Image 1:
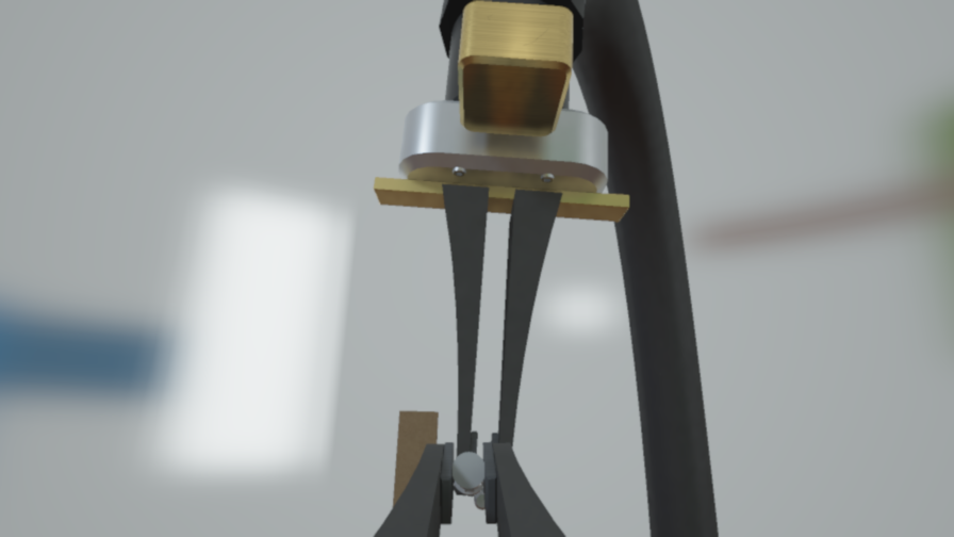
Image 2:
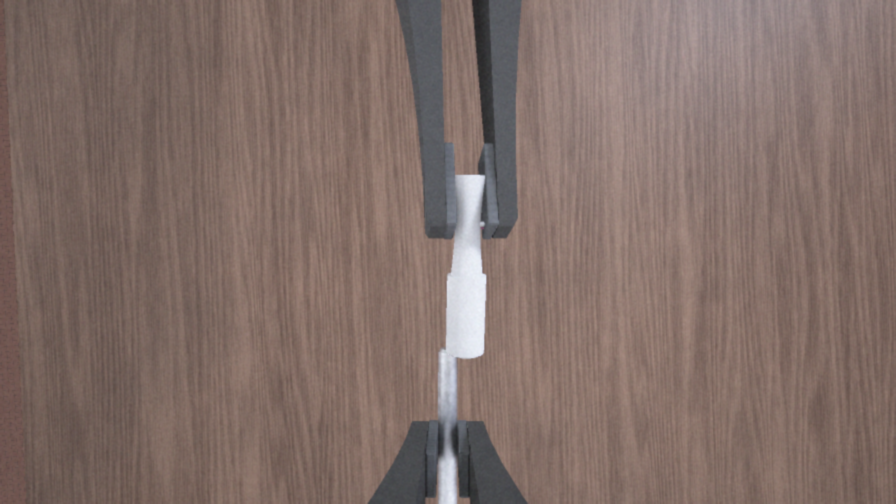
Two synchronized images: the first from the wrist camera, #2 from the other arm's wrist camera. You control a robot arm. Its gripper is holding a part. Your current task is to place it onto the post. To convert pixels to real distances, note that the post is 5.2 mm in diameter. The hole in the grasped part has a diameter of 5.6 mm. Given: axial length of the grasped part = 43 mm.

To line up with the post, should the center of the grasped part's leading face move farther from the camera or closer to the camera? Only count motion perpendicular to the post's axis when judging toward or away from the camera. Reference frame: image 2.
farther
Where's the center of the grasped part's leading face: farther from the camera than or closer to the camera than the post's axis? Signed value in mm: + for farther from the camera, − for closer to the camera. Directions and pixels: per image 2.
-6.0
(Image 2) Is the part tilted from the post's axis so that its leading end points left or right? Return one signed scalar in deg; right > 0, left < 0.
-1
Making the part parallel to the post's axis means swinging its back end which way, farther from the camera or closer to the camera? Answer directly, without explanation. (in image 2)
farther
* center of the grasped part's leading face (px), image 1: (470, 478)
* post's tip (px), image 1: (482, 501)
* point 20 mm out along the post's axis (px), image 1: (484, 508)
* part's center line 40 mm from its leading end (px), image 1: (469, 470)
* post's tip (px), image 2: (448, 348)
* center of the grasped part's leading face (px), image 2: (464, 352)
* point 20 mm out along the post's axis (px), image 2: (448, 272)
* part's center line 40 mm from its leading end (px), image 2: (468, 190)
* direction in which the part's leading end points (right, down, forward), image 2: [-0.02, 0.99, 0.14]
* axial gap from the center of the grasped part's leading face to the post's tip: 0.6 mm
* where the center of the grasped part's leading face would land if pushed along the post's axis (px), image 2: (464, 354)
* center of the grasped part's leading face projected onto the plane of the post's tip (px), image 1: (470, 478)
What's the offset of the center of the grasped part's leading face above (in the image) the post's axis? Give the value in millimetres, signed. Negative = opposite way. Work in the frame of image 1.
6.4
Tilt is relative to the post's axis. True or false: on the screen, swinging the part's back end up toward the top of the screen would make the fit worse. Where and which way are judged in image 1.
True
